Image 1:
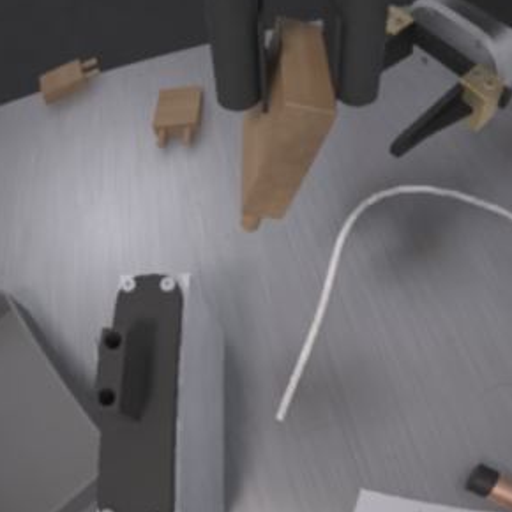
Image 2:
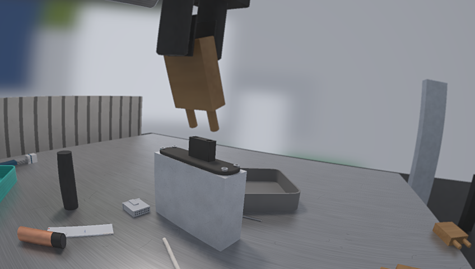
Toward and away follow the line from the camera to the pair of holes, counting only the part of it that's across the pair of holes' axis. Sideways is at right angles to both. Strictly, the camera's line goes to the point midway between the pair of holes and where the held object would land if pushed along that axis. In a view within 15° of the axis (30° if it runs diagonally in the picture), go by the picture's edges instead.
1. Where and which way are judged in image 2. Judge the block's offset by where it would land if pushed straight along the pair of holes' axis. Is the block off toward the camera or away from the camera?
toward the camera
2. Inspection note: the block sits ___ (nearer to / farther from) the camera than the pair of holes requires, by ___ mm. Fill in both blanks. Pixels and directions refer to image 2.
Nearer to, 67.8 mm
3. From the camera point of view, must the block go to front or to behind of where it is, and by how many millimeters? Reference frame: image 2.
To behind, 67.8 mm
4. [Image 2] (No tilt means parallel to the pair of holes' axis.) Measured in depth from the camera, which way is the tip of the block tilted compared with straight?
Away from the camera
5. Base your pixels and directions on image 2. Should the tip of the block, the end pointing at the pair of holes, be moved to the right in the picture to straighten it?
No
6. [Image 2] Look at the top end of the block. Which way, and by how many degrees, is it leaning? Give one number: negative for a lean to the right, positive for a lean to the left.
+14.9°
